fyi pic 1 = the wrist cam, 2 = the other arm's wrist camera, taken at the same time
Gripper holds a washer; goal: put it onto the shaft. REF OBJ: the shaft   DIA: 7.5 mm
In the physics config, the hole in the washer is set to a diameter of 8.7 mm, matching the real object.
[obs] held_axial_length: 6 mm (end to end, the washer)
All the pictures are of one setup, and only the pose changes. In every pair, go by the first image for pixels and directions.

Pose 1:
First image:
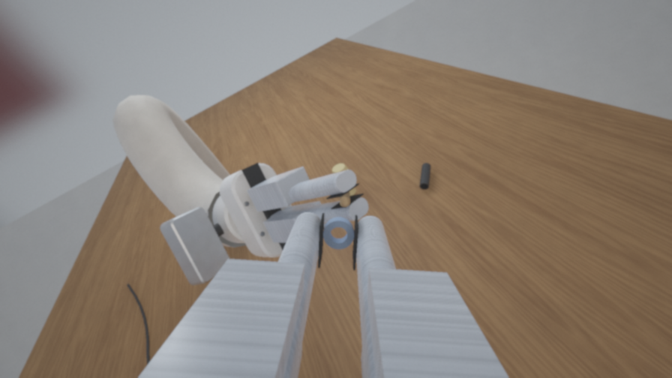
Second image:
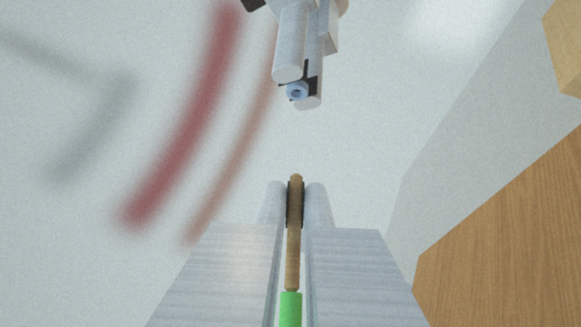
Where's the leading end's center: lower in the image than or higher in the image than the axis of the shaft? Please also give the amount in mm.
0.7 mm higher

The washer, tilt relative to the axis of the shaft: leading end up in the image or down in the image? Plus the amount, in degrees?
3° up

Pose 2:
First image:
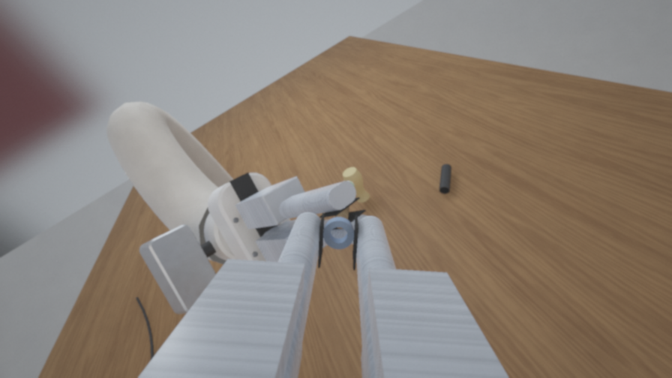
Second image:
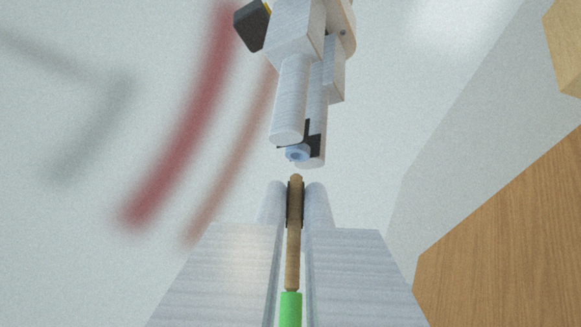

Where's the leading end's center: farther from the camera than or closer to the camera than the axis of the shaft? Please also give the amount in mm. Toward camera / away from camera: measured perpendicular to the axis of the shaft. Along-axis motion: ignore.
0.1 mm closer

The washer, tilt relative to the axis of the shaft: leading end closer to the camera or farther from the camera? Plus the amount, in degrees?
2° closer
